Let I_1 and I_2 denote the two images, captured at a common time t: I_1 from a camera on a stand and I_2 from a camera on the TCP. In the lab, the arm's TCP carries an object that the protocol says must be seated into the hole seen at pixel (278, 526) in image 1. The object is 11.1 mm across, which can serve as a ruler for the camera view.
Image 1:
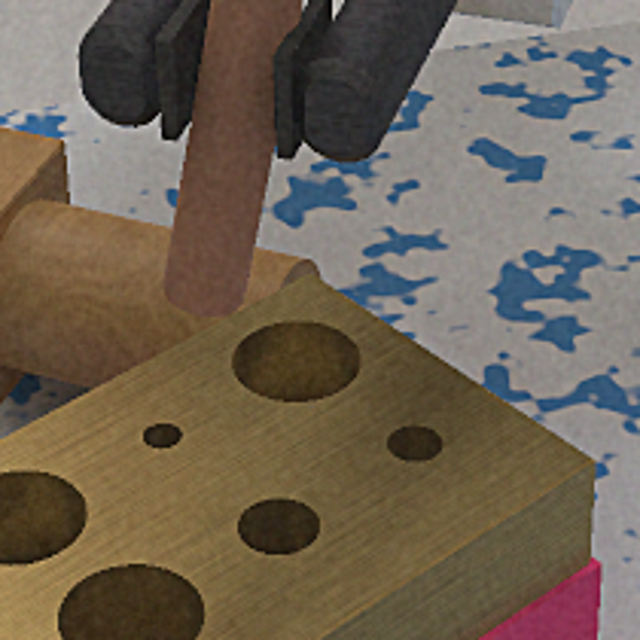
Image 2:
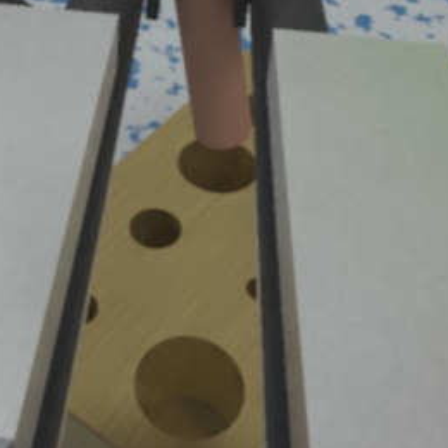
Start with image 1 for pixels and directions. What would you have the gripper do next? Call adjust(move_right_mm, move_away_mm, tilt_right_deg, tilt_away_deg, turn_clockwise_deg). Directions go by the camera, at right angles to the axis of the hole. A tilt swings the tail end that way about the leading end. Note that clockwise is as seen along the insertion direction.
adjust(8.7, -10.8, -10, 3, 0)
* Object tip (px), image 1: (204, 289)
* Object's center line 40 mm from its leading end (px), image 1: (249, 42)
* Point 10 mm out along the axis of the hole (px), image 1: (277, 470)
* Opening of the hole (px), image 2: (155, 228)
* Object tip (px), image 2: (223, 129)
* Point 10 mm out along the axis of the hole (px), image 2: (157, 190)
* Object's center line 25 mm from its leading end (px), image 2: (207, 16)
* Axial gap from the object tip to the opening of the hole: 32.6 mm
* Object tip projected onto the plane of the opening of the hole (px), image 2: (210, 259)
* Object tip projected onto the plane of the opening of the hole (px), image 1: (213, 476)
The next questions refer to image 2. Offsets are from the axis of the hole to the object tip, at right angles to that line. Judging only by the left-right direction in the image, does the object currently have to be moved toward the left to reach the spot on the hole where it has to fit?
Yes
